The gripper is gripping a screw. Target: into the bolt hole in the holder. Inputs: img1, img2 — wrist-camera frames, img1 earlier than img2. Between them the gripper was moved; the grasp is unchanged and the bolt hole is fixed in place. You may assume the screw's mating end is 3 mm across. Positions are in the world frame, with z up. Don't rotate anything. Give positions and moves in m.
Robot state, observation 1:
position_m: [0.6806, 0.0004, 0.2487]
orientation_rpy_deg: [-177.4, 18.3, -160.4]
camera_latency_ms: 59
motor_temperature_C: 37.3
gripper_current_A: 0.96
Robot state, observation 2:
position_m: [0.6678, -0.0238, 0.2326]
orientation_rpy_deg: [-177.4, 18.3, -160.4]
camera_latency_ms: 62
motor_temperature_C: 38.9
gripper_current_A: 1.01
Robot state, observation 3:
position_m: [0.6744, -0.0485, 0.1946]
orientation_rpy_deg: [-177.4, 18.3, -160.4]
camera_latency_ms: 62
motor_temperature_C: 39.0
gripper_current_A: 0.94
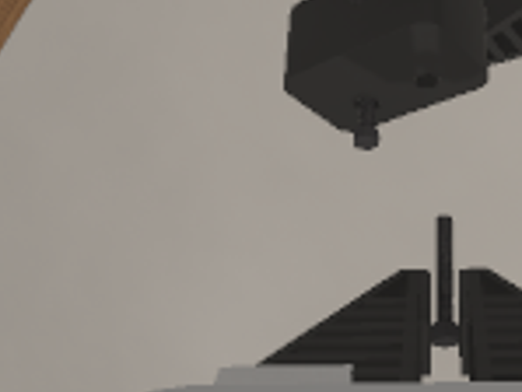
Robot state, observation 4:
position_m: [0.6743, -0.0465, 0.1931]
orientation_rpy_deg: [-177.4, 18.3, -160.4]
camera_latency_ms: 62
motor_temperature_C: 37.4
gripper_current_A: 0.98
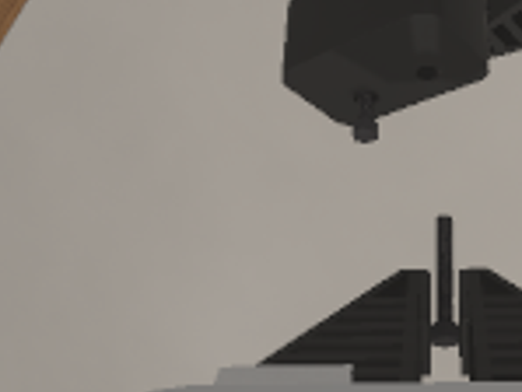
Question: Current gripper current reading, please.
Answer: 0.98 A
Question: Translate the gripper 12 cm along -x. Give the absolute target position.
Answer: [0.5543, -0.0465, 0.1931]
